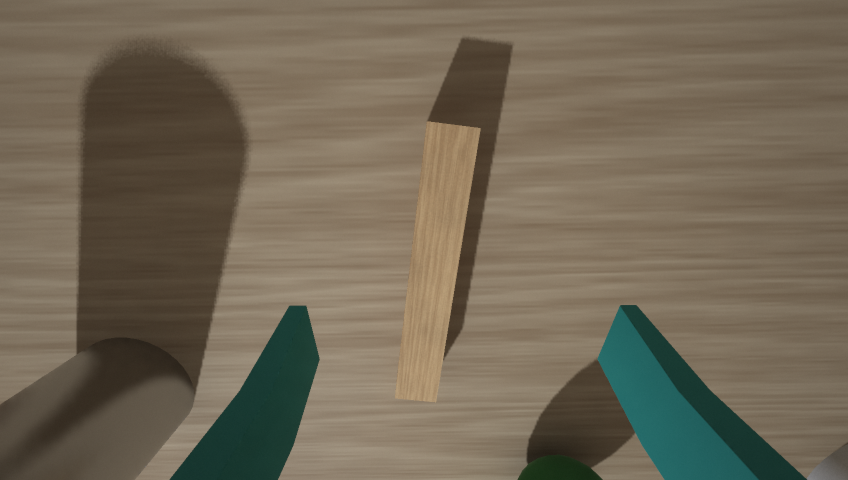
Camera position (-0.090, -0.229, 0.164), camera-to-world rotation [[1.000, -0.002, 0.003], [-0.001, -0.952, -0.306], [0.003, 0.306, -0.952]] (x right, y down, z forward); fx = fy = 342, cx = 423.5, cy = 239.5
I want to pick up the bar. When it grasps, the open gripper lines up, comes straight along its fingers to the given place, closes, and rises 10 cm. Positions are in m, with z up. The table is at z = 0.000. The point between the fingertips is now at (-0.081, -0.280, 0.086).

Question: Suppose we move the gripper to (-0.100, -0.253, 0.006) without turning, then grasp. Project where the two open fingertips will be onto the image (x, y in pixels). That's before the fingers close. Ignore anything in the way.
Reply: (318, 182) and (486, 182)

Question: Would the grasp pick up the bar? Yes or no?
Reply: Yes
